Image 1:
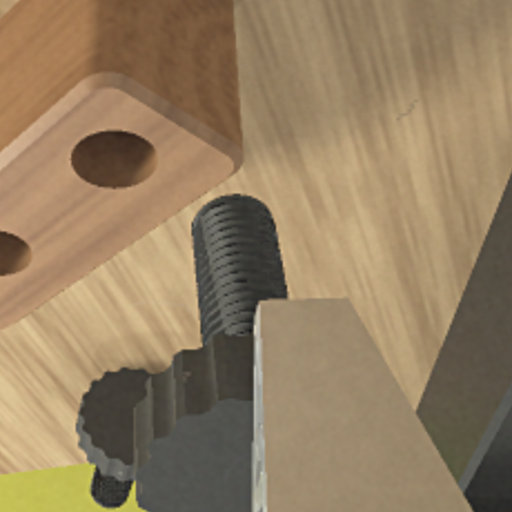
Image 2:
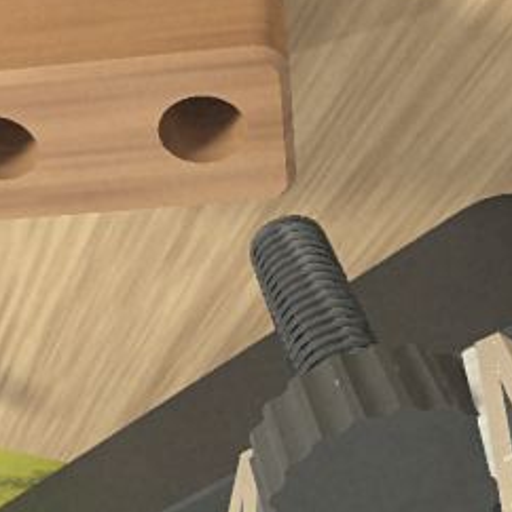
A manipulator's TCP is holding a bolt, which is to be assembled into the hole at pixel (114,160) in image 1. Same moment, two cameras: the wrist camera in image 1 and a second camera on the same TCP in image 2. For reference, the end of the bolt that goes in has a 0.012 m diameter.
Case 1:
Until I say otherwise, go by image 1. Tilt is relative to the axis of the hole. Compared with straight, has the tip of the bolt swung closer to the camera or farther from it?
farther
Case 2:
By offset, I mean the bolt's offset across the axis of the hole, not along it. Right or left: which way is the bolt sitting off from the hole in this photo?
right
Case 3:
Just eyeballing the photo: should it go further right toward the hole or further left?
It should go further left.
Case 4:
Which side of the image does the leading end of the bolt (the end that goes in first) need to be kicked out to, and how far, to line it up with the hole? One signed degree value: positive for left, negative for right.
-2°
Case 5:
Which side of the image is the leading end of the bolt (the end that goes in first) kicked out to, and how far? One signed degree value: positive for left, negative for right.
2°
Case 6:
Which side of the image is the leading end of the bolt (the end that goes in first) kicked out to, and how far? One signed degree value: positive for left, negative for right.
2°
